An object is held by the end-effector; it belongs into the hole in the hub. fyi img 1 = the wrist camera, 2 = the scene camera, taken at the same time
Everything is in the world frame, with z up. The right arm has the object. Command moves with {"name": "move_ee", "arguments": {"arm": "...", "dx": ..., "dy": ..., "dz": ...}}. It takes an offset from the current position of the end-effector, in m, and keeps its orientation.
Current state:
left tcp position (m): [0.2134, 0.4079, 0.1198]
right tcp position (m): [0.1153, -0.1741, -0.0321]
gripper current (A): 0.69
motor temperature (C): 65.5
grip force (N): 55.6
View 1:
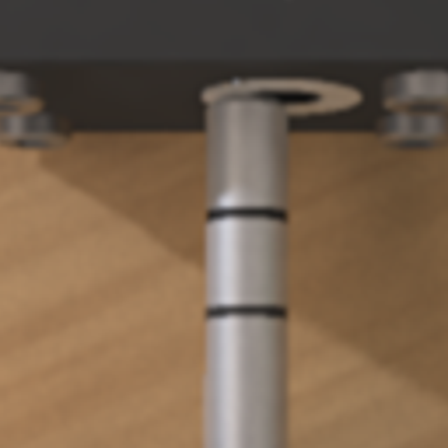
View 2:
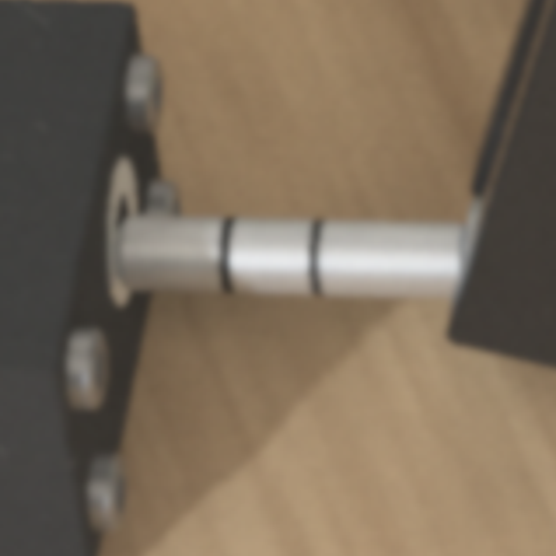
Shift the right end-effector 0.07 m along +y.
{"name": "move_ee", "arguments": {"arm": "right", "dx": 0.0000, "dy": 0.0700, "dz": 0.0000}}
